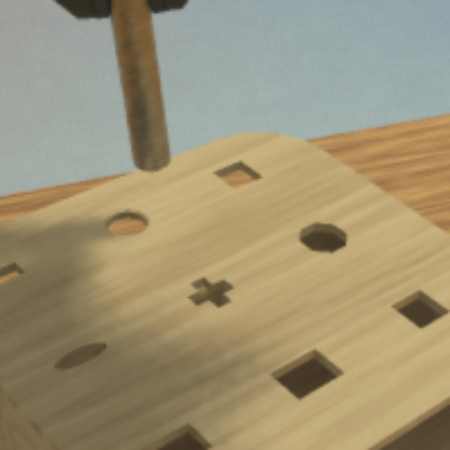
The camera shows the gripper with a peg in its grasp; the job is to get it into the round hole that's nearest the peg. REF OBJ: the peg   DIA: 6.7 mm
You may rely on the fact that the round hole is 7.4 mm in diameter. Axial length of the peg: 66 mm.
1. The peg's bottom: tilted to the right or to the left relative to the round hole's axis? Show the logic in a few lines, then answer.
Bottom at [152, 164]
30 mm back along its center line: [130, 9]
If it were straight, that would be at [149, 7]
The difference has a component of 20.0 px to the left
At about 6.36 px/mm, that's 20.0 / 6.36 = 3.1 mm
Its top leans asin(3.1 / 30) = 6° that way, so its bottom points to the right
Answer: right
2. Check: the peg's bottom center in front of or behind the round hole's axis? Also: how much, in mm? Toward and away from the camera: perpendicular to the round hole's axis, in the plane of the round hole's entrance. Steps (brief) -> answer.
Bottom at [152, 164], round hole at [127, 221]
Gap along the axis ≈ 12.3 mm
Pushed straight in, it lands at [153, 220]
Its miss has a component of 0.6 px away from the viewer
Scale that way ≈ 3.27 px/mm
Offset = 0.6 / 3.27 = 0.2 mm
Answer: behind, 0.2 mm
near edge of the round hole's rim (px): [127, 233]
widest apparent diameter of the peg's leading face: 26 px
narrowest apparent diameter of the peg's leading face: 15 px
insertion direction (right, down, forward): [-0.07, 0.76, 0.65]
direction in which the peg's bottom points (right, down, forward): [0.03, 0.74, 0.67]
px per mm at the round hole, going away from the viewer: 3.3
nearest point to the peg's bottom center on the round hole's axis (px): [125, 165]
